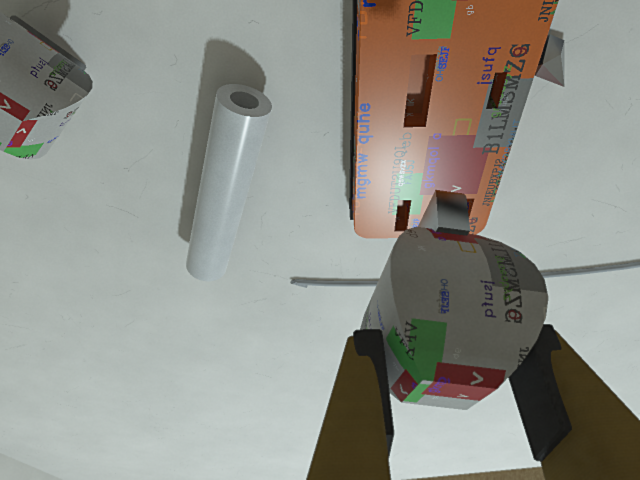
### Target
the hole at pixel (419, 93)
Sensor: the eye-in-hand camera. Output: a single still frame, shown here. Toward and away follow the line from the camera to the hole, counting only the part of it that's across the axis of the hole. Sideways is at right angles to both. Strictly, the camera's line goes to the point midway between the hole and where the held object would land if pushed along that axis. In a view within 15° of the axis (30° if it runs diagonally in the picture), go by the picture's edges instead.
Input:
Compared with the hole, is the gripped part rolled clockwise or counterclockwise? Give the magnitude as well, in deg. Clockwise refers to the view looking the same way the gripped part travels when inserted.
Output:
8° clockwise
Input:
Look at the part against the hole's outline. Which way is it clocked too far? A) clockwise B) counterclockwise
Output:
A
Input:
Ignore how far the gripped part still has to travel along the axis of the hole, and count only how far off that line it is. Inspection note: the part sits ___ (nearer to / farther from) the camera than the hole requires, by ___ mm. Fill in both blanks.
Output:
Farther from, 8.8 mm
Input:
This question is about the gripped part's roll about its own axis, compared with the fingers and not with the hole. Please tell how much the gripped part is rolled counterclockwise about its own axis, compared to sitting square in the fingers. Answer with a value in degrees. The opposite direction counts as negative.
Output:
-8
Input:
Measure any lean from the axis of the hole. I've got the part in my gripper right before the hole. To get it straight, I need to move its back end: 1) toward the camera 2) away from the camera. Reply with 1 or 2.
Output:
1
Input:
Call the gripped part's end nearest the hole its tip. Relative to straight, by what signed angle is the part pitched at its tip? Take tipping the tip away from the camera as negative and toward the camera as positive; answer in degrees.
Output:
+7°
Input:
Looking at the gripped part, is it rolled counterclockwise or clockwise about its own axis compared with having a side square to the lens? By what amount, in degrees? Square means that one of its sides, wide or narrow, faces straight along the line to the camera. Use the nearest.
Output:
20° clockwise
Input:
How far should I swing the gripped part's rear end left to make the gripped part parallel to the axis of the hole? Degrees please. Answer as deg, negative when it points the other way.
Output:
-8
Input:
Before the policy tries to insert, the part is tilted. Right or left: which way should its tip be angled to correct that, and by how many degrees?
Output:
Left, 8 degrees
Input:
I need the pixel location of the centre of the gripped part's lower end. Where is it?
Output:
(434, 220)
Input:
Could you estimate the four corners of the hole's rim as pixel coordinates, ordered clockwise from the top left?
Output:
(411, 54), (437, 54), (425, 126), (403, 127)
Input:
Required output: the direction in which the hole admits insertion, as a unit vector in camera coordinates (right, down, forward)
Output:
[0.00, -0.73, 0.69]
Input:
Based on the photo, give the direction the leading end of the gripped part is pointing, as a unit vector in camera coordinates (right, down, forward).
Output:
[0.08, -0.82, 0.56]
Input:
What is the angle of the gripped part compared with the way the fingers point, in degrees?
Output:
11
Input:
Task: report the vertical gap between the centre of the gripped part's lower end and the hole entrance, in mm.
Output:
61.8
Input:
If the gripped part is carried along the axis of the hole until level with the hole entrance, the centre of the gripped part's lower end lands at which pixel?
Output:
(409, 116)
